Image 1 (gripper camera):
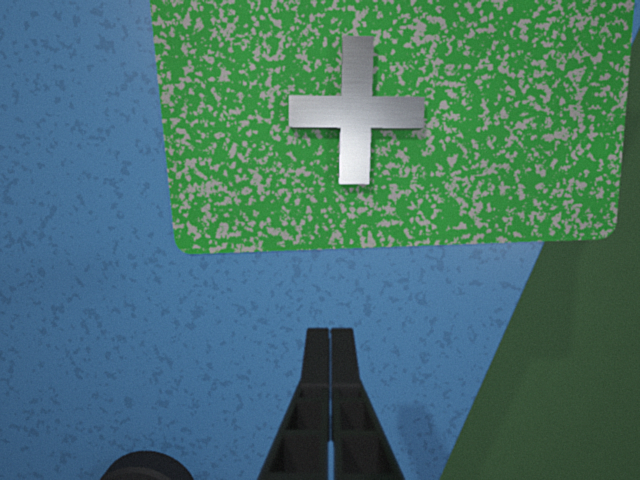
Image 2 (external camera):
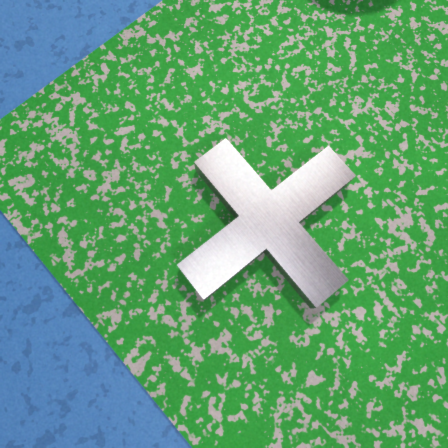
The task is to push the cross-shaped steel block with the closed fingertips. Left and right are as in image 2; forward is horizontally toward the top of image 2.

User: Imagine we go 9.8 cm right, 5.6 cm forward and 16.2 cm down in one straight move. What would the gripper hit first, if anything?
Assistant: The cross-shaped steel block
